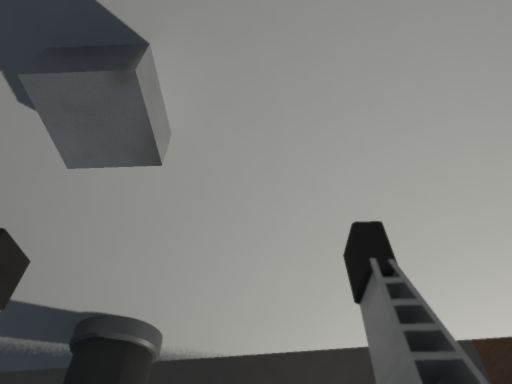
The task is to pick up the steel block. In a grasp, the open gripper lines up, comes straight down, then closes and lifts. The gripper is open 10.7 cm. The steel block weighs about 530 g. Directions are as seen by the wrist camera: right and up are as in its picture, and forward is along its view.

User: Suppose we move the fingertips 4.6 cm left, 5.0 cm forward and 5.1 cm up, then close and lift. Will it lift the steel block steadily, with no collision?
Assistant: Yes

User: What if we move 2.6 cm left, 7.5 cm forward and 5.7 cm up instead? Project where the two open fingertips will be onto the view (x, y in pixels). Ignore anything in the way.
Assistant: (65, 118) and (262, 115)

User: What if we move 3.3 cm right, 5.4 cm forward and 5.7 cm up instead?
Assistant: (163, 109) and (385, 105)
